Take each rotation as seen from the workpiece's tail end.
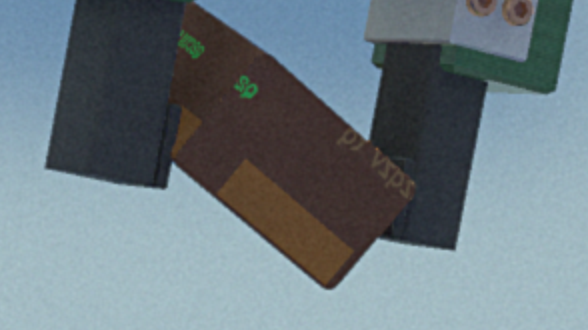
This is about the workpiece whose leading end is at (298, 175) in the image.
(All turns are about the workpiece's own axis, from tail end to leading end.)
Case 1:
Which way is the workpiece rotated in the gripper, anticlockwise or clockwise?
Anticlockwise

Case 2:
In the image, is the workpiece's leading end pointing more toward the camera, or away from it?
Toward
